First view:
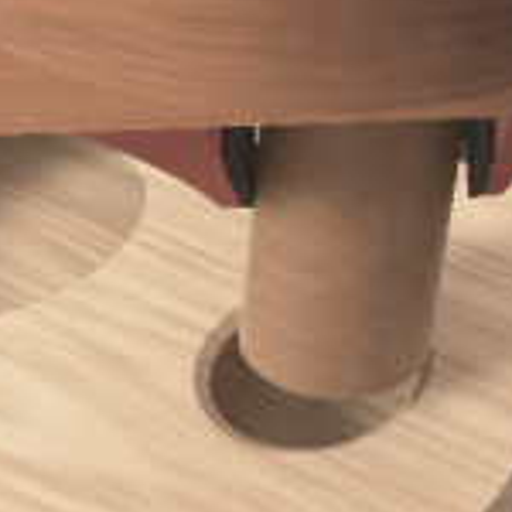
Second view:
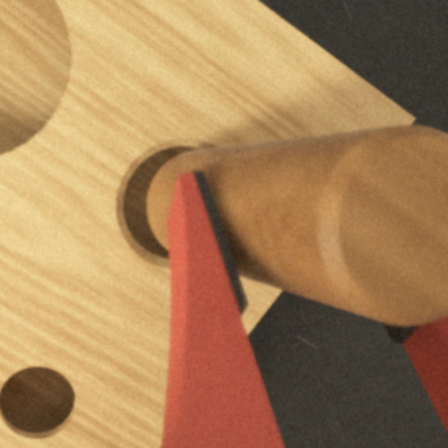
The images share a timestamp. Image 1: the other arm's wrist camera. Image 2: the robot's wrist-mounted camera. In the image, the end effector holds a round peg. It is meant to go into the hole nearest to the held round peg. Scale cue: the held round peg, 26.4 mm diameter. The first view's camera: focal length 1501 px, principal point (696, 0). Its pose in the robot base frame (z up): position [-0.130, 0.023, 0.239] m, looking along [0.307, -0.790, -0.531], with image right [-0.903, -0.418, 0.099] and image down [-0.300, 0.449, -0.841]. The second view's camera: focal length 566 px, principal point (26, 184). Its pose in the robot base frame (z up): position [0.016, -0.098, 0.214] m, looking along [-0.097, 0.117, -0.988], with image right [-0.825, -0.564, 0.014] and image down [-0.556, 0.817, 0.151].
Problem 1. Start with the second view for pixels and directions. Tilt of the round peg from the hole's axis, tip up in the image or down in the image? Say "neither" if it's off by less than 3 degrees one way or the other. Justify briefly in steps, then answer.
Tip at (196, 205)
50 mm back along its center line: (338, 218)
If it were straight, that would be at (296, 265)
The difference has a component of 45.7 px up in the image
At about 6.3 px/mm, that's 45.7 / 6.3 = 7.3 mm
Its rear end leans asin(7.3 / 50) = 8° that way, so its tip points down in the image
=> Down

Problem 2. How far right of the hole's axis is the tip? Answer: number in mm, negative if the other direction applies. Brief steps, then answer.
Tip at (196, 205), hole at (182, 205)
Gap along the axis ≈ 2.4 mm
Pushed straight in, it lands at (193, 203)
Its miss has a component of 10.9 px right
Scale that way ≈ 4.04 px/mm
Offset = 10.9 / 4.04 = 2.7 mm
=> 2.7

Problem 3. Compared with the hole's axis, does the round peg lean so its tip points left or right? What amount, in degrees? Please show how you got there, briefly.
Tip at (196, 205)
50 mm back along its center line: (338, 218)
If it were straight, that would be at (296, 265)
The difference has a component of 41.0 px right
At about 6.41 px/mm, that's 41.0 / 6.41 = 6.4 mm
Its rear end leans asin(6.4 / 50) = 7° that way, so its tip points left
=> 7 degrees left
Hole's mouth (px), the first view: (315, 362)
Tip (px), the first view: (334, 347)
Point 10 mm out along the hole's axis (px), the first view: (312, 310)
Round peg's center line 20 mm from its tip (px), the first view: (350, 227)
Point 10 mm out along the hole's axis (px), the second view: (194, 213)
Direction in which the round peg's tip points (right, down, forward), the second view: [-0.14, 0.00, 0.99]
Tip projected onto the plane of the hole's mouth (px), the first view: (335, 359)

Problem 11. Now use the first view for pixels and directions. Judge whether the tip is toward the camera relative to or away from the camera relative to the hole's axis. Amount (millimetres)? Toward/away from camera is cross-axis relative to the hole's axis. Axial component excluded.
0.2 mm away
